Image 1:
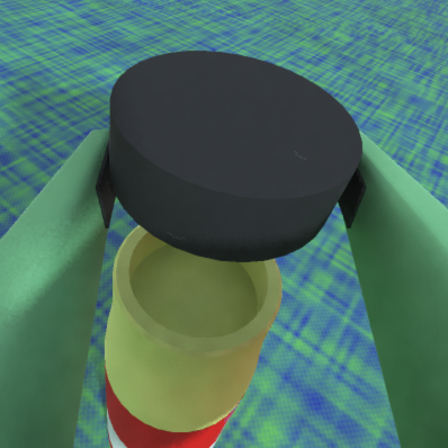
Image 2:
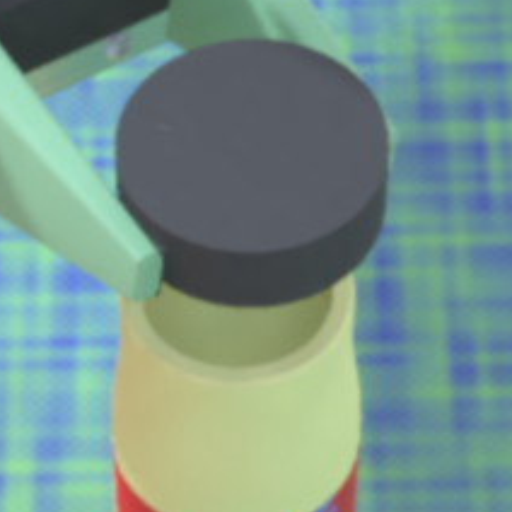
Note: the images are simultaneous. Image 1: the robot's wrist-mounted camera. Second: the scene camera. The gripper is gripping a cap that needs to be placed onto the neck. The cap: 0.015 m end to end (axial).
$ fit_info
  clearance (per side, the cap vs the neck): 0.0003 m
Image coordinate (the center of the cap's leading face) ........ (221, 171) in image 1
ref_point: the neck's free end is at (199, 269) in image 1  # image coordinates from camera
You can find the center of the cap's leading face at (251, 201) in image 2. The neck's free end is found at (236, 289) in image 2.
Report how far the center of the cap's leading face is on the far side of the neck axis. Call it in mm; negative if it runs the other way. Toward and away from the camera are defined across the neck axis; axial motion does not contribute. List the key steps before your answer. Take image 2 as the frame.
Image 2: lower end at (251, 201), neck at (236, 289)
Image 1: lower end at (221, 171), neck at (199, 269)
Let g be the gap along the axis, d the offset away from image 2's camera, and s the offset to the right in image 2
s ≈ 2.3 mm
In image 2 it looks 14.0 mm out along the axis: 0.61 g + 0.79 d = 14.0
In image 1 it looks 19.2 mm out along the axis: 0.58 g - 0.73 d + 0.37 s = 19.2
Solving: g = 27.4 mm, d = -3.4 mm
Answer: -3.4

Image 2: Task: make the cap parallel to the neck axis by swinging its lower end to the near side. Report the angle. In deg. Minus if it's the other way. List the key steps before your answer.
If it were straight, the cap would be seen about 39° from end-on
It's seen about 39° from end-on
Its back end leans 39 - 39 = 0°
Answer: 0
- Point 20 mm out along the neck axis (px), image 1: (213, 212)
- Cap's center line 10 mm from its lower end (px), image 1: (232, 129)
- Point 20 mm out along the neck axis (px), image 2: (237, 213)
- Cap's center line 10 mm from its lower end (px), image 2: (251, 161)
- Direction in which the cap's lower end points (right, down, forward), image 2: [0.05, 0.51, 0.86]
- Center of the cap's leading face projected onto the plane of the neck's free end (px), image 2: (250, 306)
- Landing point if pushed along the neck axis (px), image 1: (201, 255)
